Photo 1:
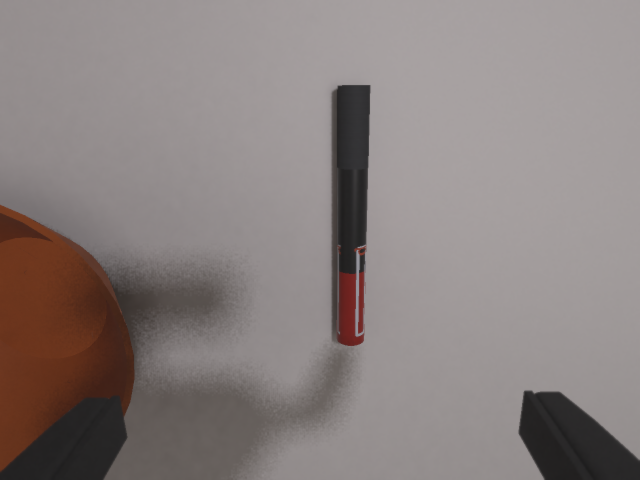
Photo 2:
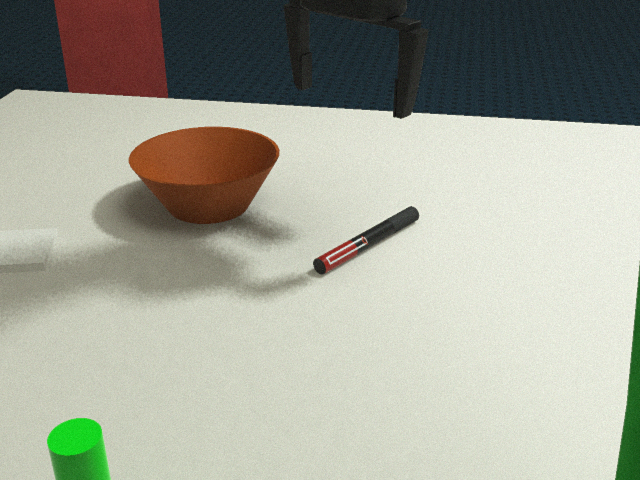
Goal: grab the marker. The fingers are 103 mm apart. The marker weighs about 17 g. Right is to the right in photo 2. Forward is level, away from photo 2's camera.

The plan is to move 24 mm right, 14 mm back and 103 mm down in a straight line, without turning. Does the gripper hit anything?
No.
